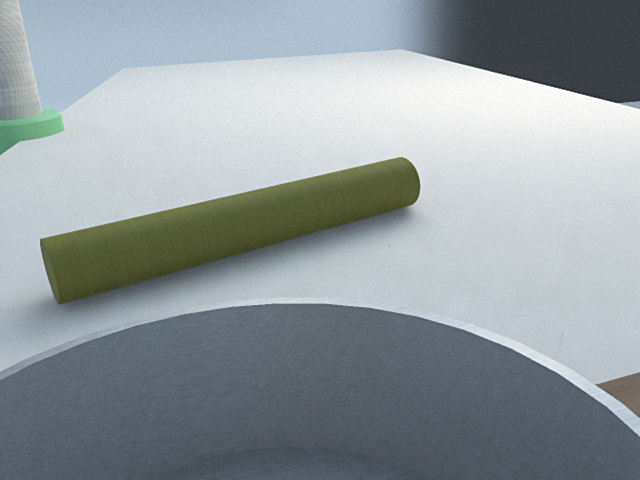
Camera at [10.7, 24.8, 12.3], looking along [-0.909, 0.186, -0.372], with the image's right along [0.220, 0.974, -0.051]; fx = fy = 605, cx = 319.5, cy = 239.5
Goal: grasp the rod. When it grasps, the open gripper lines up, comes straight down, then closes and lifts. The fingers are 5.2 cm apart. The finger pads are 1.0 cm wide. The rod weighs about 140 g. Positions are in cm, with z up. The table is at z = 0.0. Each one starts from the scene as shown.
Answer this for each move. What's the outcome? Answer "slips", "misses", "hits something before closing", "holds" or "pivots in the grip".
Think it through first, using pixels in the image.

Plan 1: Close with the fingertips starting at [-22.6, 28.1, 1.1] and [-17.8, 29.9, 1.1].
Open fingertips: [257, 209] and [305, 234]
Their height above the table: 1.1 cm
Way in: clear.
The fingers overlap it by 2.0 cm from their tips.
Width at the pads: 3.0 cm
Once gripped, the pads press on it head-on.
Weight: about 140 g
Center of mass: [254, 219], 1.5 cm horizontally from the middle of where it's gripped
The pads can hold that.
Answer: holds

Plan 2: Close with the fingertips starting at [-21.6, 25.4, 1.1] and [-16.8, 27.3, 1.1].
Open fingertips: [213, 220] and [256, 248]
Their height above the table: 1.1 cm
Way in: clear.
The fingers overlap it by 2.0 cm from their tips.
Width at the pads: 3.0 cm
Once gripped, the pads press on it head-on.
Weight: about 140 g
Center of mass: [254, 219], 1.3 cm horizontally from the middle of where it's gripped
The pads can hold that.
Answer: holds

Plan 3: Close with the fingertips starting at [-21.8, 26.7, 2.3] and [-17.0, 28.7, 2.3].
Open fingertips: [232, 195] and [282, 218]
Their height above the table: 2.3 cm
Way in: clear.
The fingers overlap it by 0.7 cm from their tips.
They meet a corner or a slope.
That's too steep for friction to hold.
Answer: slips
